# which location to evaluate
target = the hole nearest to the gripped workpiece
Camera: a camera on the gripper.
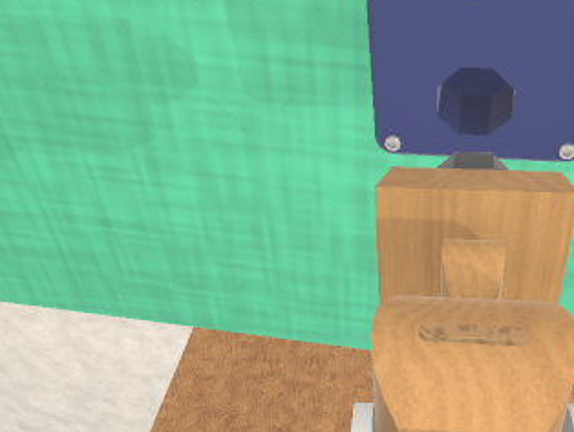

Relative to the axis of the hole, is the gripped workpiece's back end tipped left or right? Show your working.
Tip at (471,189)
50 mm back along its center line: (467,353)
If it were straight, that would be at (451,364)
The difference has a component of 14.5 px right
At about 5.63 px/mm, that's 14.5 / 5.63 = 2.6 mm
Its back end leans asin(2.6 / 50) = 3° that way, so its tip points left
Answer: right

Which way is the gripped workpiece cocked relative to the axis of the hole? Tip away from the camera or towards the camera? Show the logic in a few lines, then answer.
If it were straight, the gripped workpiece would be seen about 39° from end-on
It's seen about 35° from end-on
Its back end leans 39 - 35 = 4° towards the camera, so its tip points away from the camera
Answer: away

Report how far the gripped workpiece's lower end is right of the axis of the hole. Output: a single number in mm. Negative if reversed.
1.5

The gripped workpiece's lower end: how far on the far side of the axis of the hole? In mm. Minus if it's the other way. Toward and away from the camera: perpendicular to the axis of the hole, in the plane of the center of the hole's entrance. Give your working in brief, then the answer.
Tip at (471,189), hole at (474,102)
Gap along the axis ≈ 42.4 mm
Pushed straight in, it lands at (482,87)
Its miss has a component of 16.3 px towards the camera
Scale that way ≈ 3.37 px/mm
Offset = 16.3 / 3.37 = 4.8 mm
Answer: -4.8
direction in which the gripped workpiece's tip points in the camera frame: [0.10, -0.71, 0.70]
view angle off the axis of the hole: 32 degrees
